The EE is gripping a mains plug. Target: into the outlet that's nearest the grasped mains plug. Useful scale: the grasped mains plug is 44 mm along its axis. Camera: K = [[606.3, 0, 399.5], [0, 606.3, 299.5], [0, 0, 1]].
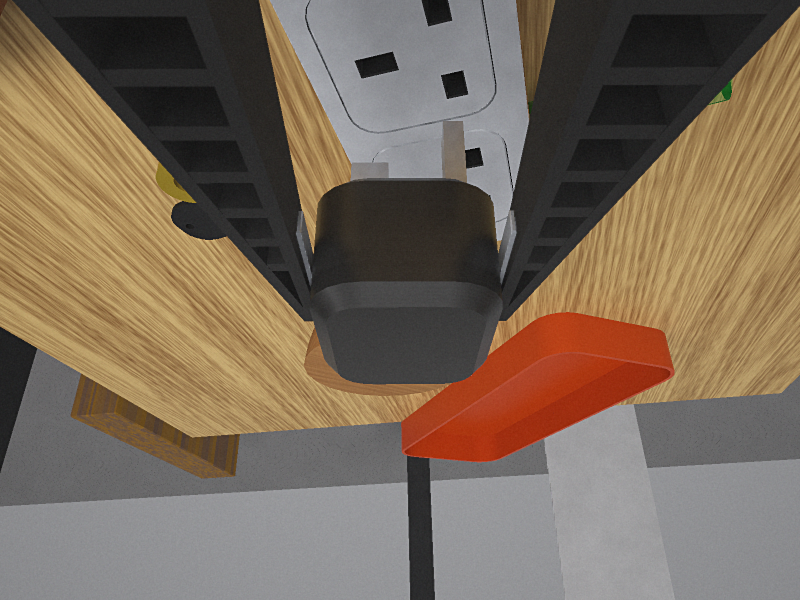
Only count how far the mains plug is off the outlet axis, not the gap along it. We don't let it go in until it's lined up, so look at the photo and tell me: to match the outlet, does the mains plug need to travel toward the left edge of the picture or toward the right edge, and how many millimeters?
Toward the right edge, 1.3 mm
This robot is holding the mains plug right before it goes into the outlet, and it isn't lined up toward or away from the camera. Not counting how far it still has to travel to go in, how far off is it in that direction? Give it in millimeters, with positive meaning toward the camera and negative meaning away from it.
-3.7 mm
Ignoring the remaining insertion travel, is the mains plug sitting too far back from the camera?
Yes.
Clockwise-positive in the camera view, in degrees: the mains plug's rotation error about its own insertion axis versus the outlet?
15°
